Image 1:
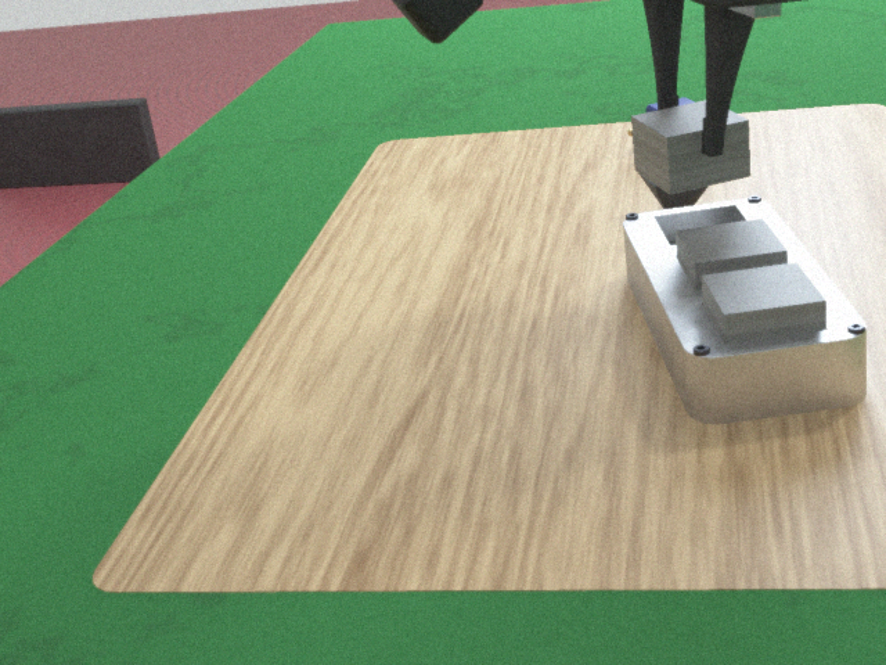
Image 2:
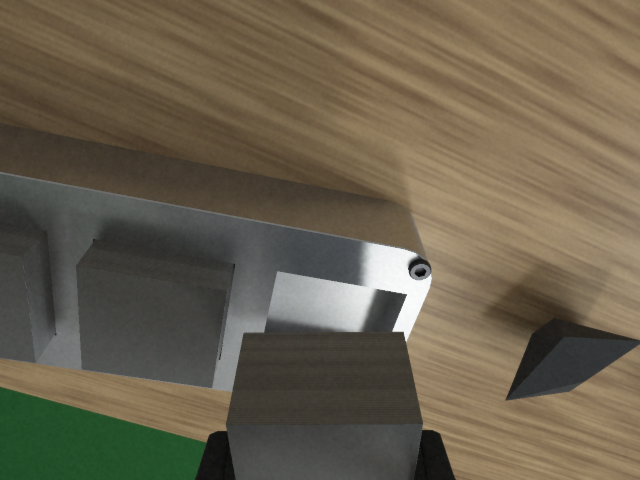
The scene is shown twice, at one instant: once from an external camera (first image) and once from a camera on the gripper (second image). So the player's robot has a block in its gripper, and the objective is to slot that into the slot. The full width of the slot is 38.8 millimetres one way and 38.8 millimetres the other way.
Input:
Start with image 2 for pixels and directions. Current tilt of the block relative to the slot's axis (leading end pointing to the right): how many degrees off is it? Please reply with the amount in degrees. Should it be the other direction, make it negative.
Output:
0
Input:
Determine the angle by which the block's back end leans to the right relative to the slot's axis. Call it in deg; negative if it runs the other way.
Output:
0
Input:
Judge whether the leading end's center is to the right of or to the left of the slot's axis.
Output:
Left
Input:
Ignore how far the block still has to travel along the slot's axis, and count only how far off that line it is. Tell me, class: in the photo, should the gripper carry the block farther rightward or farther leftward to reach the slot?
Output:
It should carry it farther rightward.
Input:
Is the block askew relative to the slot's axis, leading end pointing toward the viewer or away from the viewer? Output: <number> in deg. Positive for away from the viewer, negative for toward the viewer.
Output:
0
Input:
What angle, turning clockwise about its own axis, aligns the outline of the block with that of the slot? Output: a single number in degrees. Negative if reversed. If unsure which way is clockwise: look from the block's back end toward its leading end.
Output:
13
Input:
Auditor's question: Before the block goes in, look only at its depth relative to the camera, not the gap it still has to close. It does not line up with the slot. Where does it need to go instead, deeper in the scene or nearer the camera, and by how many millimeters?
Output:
Deeper in the scene, 5.3 mm
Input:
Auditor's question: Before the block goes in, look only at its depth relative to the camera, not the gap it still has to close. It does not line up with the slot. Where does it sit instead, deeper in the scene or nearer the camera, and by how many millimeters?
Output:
Nearer the camera, 5.3 mm
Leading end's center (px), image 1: [691, 173]
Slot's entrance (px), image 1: [703, 224]
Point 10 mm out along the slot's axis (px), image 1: [702, 203]
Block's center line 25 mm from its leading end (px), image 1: [688, 119]
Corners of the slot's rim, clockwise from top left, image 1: [653, 216], [735, 204], [757, 233], [669, 246]
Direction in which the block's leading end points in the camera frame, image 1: [0.13, 0.90, 0.43]
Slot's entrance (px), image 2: [328, 331]
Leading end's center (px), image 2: [324, 386]
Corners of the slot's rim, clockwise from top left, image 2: [277, 271], [407, 294], [371, 383], [256, 365]
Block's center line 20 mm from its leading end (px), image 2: [324, 457]
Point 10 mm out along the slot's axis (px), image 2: [328, 355]
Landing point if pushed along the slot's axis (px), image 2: [322, 318]
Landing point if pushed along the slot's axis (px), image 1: [694, 228]
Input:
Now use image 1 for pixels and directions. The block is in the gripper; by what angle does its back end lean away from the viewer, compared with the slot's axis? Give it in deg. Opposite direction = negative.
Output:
0
